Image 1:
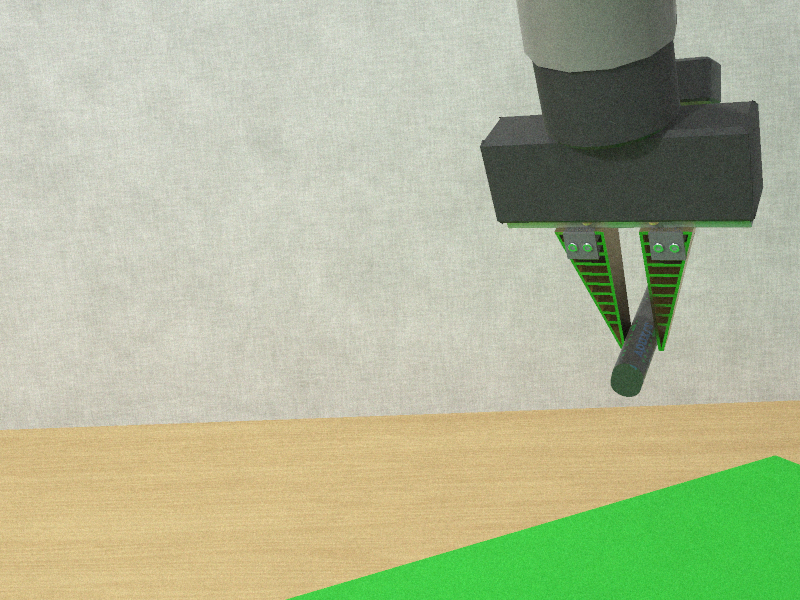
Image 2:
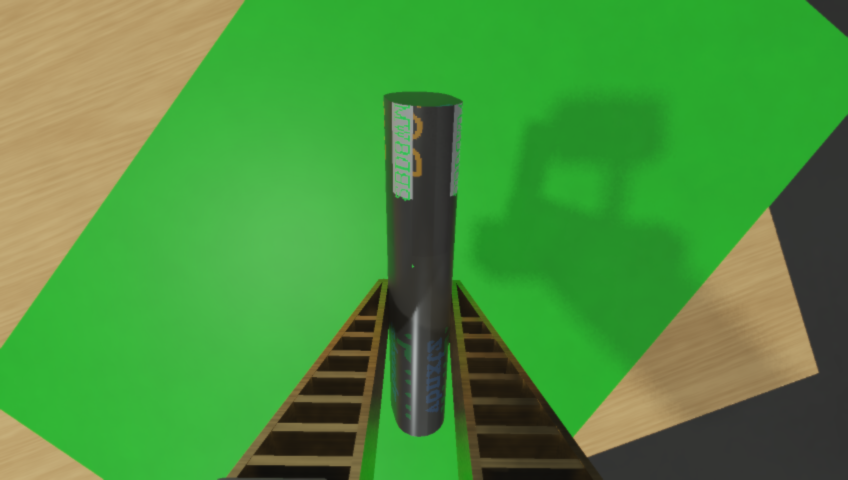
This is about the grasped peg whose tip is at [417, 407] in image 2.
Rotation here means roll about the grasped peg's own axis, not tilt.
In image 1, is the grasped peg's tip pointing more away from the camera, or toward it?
toward
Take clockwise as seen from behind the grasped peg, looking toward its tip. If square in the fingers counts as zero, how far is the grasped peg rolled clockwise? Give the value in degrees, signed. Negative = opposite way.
-17
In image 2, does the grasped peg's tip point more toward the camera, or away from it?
away
